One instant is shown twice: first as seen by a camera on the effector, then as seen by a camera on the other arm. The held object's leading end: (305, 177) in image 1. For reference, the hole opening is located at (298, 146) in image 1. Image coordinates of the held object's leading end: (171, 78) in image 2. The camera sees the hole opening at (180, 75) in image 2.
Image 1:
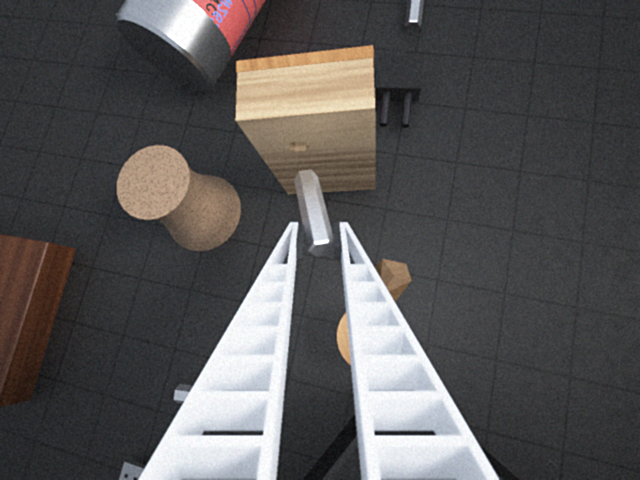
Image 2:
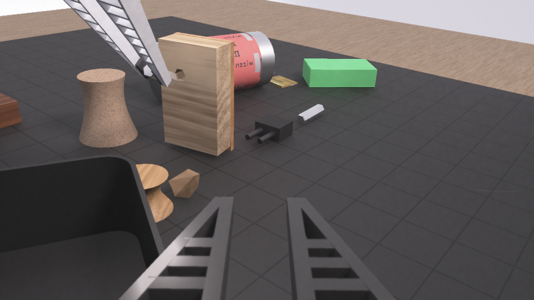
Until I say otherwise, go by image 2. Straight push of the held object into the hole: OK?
Not yet. Swing the held object's rear end 16 degrees down in the image and 24 degrees farther from the camera, pivoting on its tip. Twist it 9 degrees counterclockwise, as seen from its rear end. Move the held object 0.4 cm farther from the camera. Then slide it straight in.
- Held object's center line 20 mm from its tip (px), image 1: (313, 213)
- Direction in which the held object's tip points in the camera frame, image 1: [-0.17, -0.76, 0.63]
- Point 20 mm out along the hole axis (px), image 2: (162, 82)
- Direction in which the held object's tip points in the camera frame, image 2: [0.17, -0.01, 0.99]
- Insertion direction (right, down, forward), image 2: [0.44, -0.38, 0.81]
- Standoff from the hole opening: 1.4 cm
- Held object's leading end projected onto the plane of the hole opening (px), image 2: (183, 73)
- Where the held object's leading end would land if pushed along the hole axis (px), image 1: (305, 144)

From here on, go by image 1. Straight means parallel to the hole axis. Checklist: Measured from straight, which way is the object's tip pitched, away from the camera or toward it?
The tip is pitched 28° away from the camera.

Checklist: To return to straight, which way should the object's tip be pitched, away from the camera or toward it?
The tip should be pitched 28° toward the camera.
